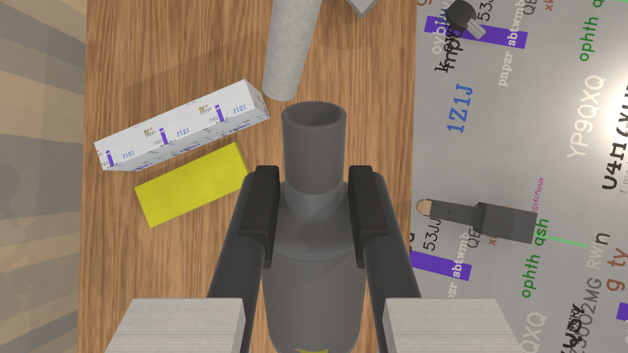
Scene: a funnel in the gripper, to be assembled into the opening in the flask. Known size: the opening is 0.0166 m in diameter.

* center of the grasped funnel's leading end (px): x=279, y=90
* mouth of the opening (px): x=313, y=113
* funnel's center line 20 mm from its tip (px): x=295, y=12
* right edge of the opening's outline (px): x=342, y=112
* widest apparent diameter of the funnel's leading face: 35 px
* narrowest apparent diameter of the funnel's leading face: 20 px
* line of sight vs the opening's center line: 66 deg
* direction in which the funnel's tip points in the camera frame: [-0.24, 0.65, 0.72]
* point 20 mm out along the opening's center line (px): x=313, y=42
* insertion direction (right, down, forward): [0.00, 0.82, 0.57]
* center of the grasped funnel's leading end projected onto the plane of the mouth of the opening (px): x=281, y=128

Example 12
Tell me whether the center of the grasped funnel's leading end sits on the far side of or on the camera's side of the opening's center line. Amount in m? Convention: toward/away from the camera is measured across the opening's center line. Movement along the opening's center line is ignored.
camera's side, 0.009 m

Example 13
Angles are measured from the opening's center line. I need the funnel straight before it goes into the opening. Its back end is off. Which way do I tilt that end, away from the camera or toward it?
Away from the camera.
